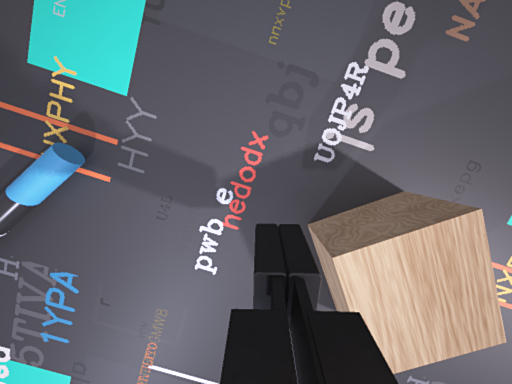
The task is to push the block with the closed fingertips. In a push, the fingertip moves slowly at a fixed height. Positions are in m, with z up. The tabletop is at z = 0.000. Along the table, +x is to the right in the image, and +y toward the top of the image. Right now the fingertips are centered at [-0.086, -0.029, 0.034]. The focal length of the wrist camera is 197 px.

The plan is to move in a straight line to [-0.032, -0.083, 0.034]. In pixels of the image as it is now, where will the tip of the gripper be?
[376, 340]

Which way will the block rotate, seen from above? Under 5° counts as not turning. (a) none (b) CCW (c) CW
b
